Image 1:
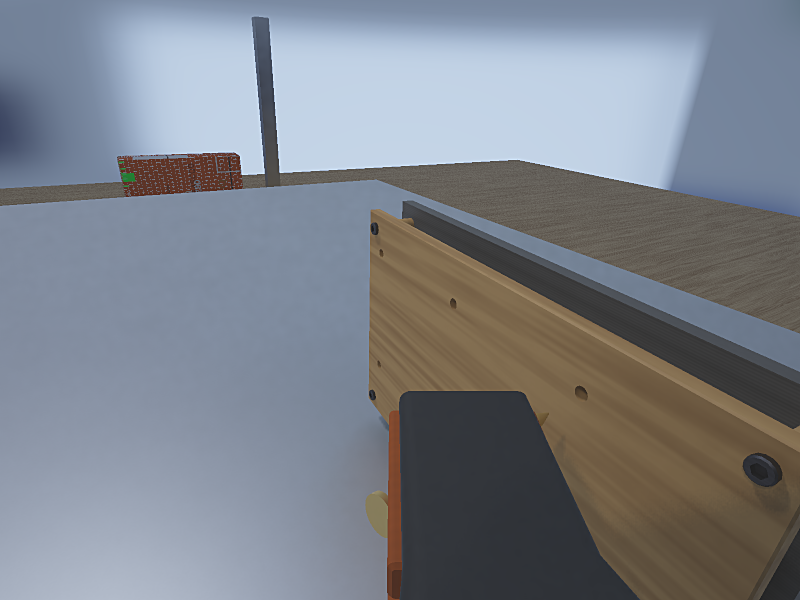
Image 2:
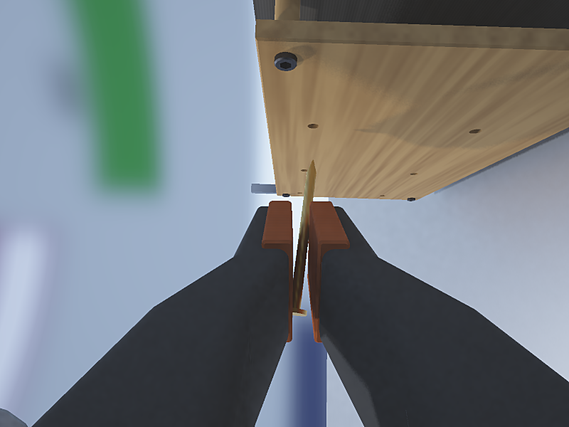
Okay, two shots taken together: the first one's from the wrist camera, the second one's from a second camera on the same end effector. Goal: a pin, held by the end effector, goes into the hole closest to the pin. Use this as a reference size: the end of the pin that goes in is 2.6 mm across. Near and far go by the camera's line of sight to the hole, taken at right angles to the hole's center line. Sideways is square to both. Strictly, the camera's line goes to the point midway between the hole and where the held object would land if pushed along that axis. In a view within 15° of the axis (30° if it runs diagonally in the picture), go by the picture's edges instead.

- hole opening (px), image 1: (581, 393)
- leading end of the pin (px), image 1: (548, 413)
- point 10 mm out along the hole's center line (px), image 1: (543, 406)
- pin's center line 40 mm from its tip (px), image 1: (389, 509)
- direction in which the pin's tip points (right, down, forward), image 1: [0.73, -0.17, 0.67]
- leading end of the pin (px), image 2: (313, 160)
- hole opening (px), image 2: (313, 126)
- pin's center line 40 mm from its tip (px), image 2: (295, 306)
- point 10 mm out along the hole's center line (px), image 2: (312, 159)
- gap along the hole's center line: 1.07 cm
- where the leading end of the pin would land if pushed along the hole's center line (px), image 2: (313, 123)
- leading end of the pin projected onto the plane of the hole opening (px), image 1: (588, 399)

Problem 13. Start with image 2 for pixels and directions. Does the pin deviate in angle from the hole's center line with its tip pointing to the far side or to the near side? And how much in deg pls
far side, 15°

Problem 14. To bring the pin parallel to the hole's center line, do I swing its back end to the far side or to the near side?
far side

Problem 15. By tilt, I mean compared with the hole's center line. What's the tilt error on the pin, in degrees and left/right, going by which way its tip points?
5° right

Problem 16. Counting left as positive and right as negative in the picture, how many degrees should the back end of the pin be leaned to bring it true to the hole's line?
-5°

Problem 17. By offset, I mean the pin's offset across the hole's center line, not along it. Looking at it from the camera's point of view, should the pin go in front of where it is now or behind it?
behind

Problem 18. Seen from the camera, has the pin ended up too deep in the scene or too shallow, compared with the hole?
Too shallow
